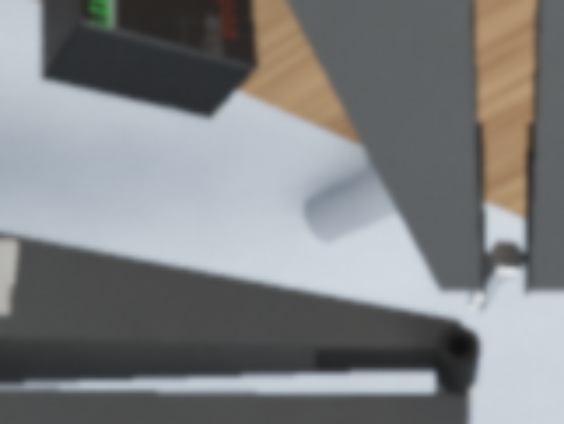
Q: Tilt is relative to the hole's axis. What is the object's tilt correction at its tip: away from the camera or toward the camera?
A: The tip needs 4° toward the camera.
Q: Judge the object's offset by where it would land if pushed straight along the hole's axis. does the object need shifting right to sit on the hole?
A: no
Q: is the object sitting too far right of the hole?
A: yes
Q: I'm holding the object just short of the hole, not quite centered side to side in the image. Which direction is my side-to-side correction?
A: Leftward.
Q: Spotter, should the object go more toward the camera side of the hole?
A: No
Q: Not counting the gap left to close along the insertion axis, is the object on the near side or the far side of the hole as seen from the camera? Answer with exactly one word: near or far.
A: near
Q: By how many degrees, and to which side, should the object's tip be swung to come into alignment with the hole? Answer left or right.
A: 11 degrees, right
